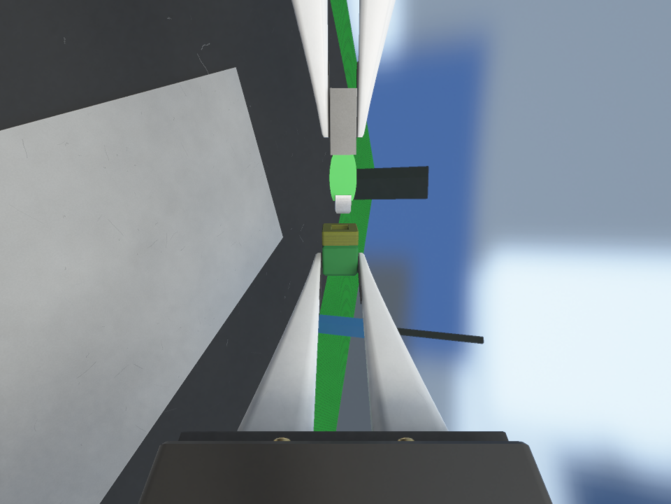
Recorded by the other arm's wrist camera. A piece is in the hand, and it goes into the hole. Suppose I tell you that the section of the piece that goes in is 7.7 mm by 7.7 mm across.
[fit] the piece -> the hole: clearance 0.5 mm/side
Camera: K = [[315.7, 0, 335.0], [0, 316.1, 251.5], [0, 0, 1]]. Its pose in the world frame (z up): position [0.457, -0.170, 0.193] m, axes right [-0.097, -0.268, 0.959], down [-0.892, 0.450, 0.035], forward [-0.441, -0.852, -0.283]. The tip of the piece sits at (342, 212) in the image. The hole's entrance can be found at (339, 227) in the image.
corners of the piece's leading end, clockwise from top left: (336, 211), (348, 210), (349, 213), (336, 213)
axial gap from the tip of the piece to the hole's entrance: 8 mm
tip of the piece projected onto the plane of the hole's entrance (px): (342, 227)

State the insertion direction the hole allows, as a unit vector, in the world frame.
[-0.99, 0.15, -0.05]

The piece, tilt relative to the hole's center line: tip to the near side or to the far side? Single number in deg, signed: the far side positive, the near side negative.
0

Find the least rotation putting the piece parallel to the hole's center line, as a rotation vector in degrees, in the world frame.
[0, 0, 0]

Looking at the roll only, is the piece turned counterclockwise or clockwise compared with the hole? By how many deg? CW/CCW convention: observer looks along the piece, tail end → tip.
Can't tell exactly from this view: probably between 11° clockwise and 20° counterclockwise. I'd look again from closer, or from another side.

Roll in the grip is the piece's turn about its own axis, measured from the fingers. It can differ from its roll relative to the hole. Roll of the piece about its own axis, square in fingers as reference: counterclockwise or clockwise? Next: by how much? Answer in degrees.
Hard to tell from this view: somewhere between 18° clockwise and 13° counterclockwise. I'd look again from closer, or from another side.
